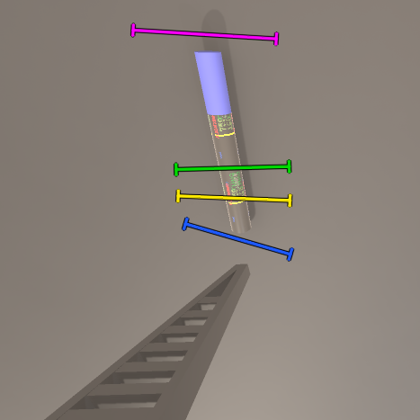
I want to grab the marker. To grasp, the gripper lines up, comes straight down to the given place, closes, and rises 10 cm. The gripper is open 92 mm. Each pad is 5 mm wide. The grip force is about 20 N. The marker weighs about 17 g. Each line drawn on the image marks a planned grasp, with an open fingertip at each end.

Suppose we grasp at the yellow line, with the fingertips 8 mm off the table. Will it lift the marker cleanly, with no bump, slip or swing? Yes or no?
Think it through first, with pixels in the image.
Open fingertips: [178, 195] and [289, 200]
Way in: clear.
The fingers overlap it by 8 mm from their tips.
Width at the pads: 15 mm
Once gripped, the pads press on it head-on.
Weight: about 17 g
Center of mass: [226, 151], 41 mm horizontally from the middle of where it's gripped
The pads can hold that.
Answer: Yes
